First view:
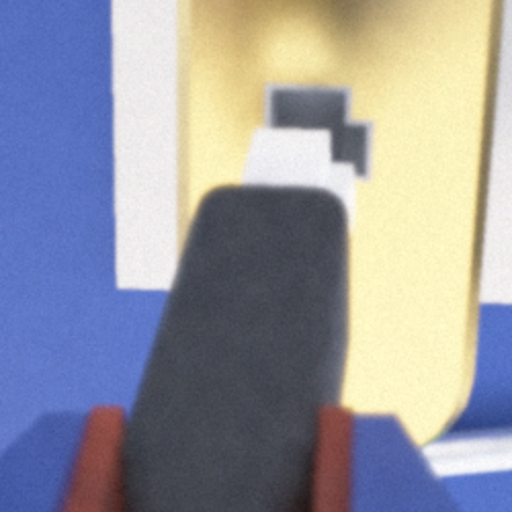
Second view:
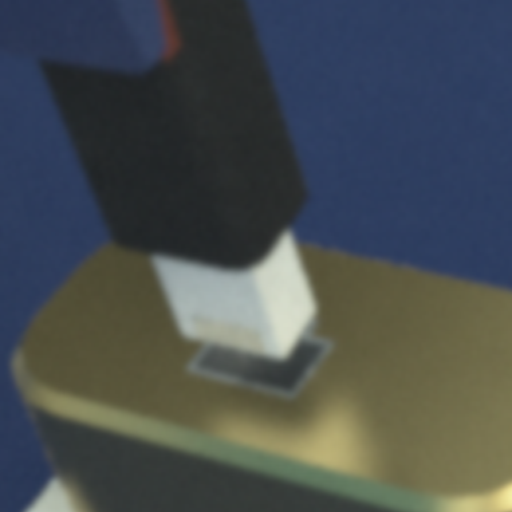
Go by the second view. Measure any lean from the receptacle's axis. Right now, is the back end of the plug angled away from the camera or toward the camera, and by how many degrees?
Toward the camera, 4 degrees
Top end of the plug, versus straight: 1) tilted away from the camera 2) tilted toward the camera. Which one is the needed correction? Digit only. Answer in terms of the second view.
1
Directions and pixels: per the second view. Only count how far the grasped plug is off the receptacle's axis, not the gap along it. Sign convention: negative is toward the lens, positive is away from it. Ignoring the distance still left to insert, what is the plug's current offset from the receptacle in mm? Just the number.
-1
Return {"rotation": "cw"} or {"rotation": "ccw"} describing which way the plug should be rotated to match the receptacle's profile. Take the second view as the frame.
{"rotation": "cw"}
